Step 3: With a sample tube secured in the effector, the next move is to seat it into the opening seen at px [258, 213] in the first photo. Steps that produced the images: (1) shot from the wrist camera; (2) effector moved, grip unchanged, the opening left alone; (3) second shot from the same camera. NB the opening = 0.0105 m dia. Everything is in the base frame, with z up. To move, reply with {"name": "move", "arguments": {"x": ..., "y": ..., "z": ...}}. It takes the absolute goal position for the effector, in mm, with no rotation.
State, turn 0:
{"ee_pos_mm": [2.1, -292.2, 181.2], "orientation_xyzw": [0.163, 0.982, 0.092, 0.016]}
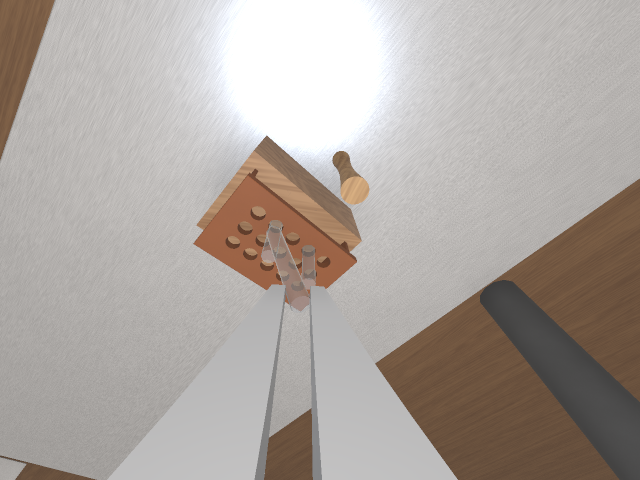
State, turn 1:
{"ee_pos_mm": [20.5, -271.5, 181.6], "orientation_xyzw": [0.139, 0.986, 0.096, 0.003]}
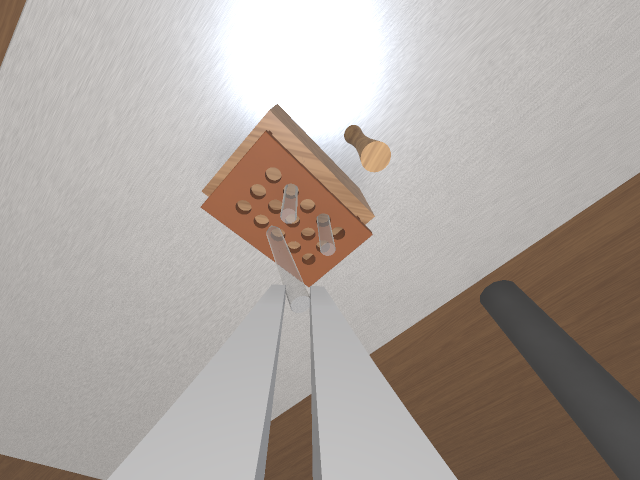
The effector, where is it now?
[20.5, -271.5, 181.6]

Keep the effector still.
{"name": "move", "arguments": {"x": 20.5, "y": -271.5, "z": 181.6}}
